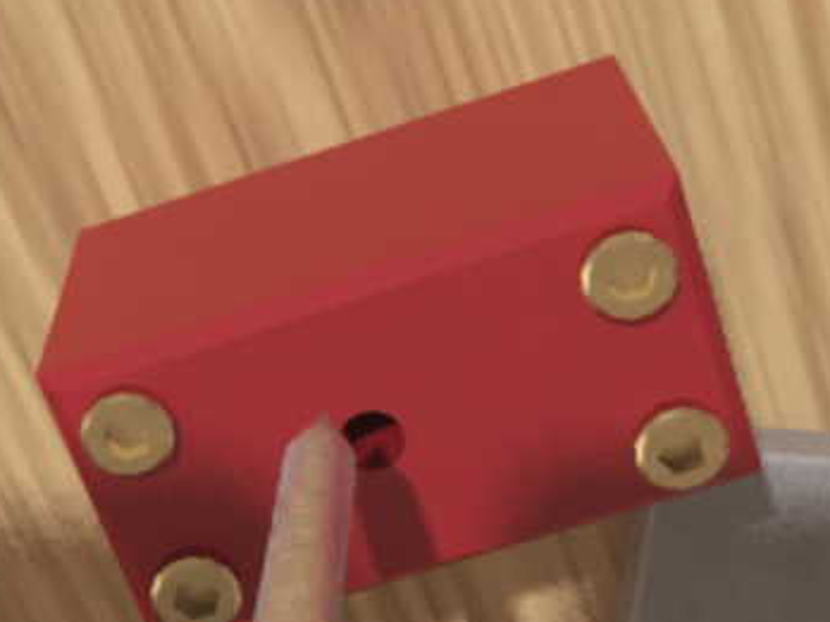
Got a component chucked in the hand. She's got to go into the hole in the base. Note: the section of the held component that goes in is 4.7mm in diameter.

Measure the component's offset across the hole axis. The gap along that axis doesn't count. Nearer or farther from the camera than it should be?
nearer
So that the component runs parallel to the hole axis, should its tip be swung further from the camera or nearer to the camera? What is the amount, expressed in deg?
0°
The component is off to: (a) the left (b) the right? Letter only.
a
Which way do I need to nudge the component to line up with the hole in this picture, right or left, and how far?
Right, 3 mm
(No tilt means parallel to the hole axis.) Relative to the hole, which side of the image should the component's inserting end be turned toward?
Left
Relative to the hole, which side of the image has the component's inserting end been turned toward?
Right
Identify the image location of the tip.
(326,416)
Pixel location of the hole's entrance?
(371,441)
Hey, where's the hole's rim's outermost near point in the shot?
(370,411)
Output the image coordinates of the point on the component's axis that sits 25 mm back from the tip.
(298,607)
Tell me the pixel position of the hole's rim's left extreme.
(338,442)
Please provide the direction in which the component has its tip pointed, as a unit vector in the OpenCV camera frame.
[0.07, -0.39, 0.92]
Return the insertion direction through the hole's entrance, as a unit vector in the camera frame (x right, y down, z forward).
[0.00, -0.40, 0.92]
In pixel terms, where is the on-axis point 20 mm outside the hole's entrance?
(381,579)
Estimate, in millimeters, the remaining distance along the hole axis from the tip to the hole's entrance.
10 mm
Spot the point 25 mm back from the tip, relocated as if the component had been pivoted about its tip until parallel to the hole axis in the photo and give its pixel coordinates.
(331,609)
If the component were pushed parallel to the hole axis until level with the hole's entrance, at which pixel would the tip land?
(325,355)
